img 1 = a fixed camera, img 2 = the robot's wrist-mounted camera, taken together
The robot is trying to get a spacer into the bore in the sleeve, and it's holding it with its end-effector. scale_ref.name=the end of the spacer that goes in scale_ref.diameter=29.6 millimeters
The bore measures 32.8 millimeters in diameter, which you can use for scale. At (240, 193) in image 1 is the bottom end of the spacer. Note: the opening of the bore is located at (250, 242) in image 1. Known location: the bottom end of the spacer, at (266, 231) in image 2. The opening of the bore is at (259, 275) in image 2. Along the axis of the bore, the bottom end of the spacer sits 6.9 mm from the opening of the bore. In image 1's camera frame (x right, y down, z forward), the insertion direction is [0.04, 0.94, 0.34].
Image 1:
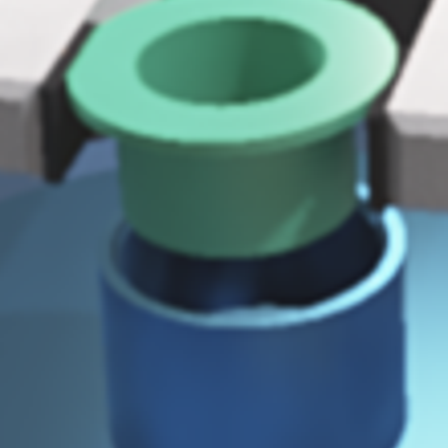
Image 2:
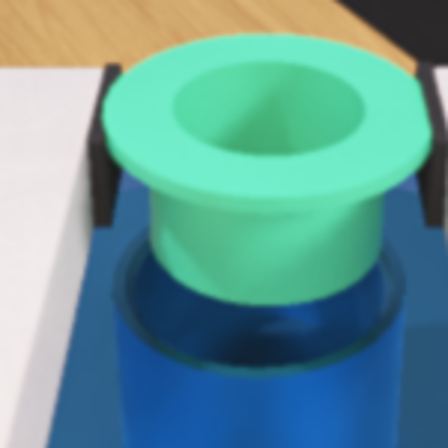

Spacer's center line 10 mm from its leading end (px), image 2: (267, 164)
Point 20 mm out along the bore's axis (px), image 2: (258, 144)
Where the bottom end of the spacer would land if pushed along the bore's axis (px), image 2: (266, 274)
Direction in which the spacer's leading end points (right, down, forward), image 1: [0.05, 0.94, 0.34]
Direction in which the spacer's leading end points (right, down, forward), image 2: [-0.02, 0.90, 0.44]
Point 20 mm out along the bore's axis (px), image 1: (243, 99)
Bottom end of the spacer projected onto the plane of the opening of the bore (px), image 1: (242, 242)
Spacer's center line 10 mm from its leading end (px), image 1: (235, 121)

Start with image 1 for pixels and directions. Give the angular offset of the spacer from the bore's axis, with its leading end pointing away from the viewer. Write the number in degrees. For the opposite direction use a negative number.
0
